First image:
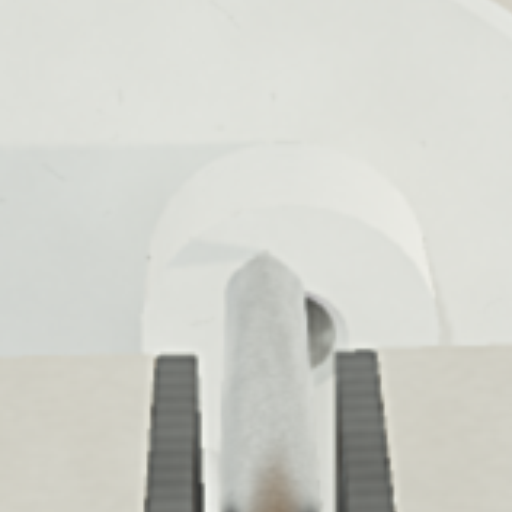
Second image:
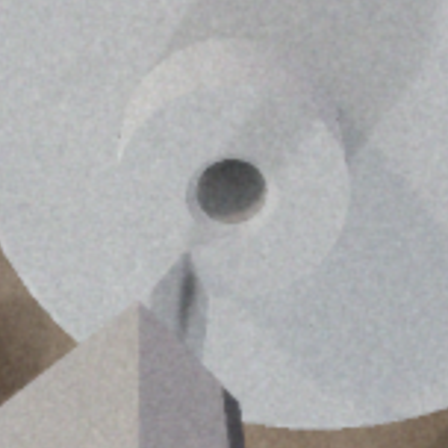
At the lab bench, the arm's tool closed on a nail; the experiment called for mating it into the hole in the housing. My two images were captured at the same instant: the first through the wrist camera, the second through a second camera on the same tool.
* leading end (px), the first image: (263, 255)
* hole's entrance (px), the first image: (290, 341)
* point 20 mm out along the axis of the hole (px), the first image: (299, 493)
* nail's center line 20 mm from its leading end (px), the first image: (266, 372)
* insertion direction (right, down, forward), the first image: [-0.04, -0.47, 0.88]
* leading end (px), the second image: (186, 255)
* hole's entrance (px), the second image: (231, 196)
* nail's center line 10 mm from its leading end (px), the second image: (177, 315)
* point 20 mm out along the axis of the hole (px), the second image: (235, 308)
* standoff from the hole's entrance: 0 mm
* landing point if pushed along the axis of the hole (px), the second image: (186, 254)
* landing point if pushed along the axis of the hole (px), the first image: (263, 253)
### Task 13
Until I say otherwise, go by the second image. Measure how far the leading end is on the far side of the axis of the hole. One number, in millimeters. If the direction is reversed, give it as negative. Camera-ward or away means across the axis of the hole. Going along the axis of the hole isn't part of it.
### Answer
6
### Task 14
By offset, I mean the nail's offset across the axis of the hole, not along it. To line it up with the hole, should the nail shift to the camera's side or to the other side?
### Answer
the camera's side
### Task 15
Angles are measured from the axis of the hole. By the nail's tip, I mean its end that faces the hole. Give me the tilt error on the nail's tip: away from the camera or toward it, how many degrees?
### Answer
Toward the camera, 3°
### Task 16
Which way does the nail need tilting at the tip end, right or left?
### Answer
Left
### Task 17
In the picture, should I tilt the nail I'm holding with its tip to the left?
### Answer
Yes
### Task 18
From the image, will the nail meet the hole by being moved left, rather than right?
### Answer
No
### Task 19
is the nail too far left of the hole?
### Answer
yes
